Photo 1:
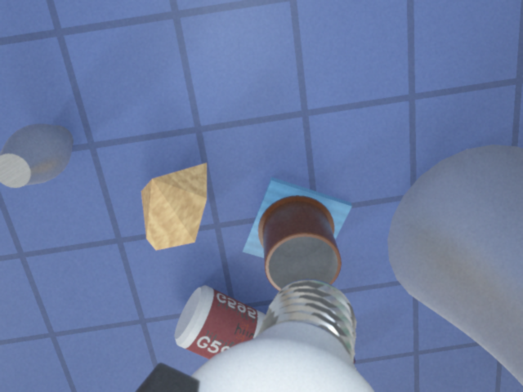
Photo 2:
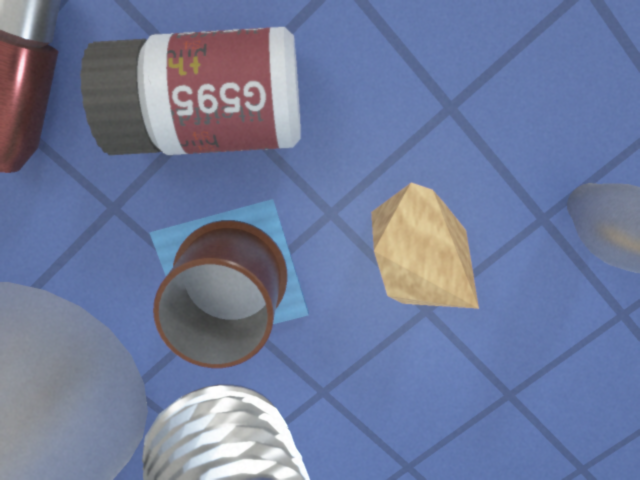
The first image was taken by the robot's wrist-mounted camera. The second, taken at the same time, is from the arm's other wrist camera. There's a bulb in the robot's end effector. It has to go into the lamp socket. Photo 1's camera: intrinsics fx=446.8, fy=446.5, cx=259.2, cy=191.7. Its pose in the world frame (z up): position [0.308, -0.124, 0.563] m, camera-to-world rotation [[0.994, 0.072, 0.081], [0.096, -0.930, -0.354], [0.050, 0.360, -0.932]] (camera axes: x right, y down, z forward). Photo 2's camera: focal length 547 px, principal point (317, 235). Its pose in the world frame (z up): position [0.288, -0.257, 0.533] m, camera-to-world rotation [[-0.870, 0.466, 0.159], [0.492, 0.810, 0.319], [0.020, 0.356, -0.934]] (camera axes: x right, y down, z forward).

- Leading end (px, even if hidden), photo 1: (312, 316)
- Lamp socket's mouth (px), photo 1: (303, 266)
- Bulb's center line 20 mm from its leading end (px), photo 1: (302, 356)
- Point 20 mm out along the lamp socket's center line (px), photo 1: (309, 299)
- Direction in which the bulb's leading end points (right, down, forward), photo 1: [0.23, -0.24, 0.94]
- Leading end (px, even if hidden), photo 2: (215, 443)
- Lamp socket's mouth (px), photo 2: (213, 315)
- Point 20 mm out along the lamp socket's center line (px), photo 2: (195, 355)
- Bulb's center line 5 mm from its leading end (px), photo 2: (219, 461)
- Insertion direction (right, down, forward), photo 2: [0.00, -0.29, 0.96]
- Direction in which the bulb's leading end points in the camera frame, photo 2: [-0.31, -0.28, 0.91]
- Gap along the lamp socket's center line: 39.9 mm
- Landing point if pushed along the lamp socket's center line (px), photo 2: (244, 340)
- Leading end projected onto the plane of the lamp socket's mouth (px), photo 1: (298, 245)
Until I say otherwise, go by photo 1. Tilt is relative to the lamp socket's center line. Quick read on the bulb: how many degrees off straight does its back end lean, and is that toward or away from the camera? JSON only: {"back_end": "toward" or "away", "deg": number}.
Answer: {"back_end": "toward", "deg": 14}
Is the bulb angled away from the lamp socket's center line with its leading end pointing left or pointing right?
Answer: Right
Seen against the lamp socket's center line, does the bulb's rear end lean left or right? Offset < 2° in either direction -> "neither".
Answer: Left
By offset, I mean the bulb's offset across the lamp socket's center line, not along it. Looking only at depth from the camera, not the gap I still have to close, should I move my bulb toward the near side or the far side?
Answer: Toward the far side.
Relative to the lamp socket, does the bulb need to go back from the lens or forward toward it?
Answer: Back from the lens, 10.0 mm.
